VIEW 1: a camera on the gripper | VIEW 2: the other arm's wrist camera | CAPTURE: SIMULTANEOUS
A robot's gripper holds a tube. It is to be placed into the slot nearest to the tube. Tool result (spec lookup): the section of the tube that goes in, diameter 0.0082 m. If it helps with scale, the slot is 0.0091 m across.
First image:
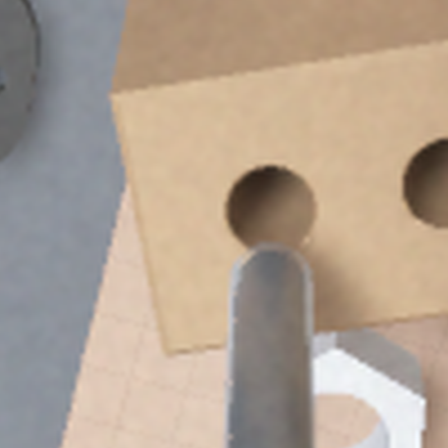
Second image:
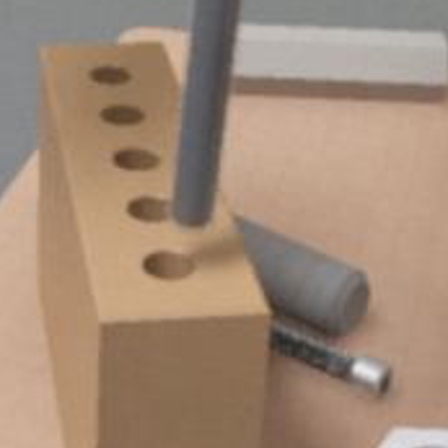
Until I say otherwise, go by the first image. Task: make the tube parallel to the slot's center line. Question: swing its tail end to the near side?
Yes
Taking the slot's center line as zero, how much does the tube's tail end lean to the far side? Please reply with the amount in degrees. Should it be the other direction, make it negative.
3
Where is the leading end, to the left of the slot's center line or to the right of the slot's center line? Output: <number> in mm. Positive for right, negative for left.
0.0
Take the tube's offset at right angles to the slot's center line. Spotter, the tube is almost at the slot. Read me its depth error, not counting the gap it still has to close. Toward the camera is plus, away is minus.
-3.2 mm
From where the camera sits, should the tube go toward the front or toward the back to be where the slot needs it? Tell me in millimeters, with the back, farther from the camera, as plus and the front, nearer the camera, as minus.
-3.2 mm
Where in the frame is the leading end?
[271, 277]
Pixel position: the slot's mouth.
[271, 212]
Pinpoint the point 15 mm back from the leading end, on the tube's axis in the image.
[270, 352]
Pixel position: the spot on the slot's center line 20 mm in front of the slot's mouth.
[271, 294]
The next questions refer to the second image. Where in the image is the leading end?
[190, 222]
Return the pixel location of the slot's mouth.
[169, 264]
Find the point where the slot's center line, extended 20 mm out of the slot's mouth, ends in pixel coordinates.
[174, 161]
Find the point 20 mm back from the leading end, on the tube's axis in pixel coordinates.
[203, 116]
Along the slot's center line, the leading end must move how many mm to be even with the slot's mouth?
8.5 mm
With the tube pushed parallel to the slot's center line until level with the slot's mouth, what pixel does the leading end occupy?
[188, 265]
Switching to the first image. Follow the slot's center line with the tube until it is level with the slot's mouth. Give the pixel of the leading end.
[270, 243]
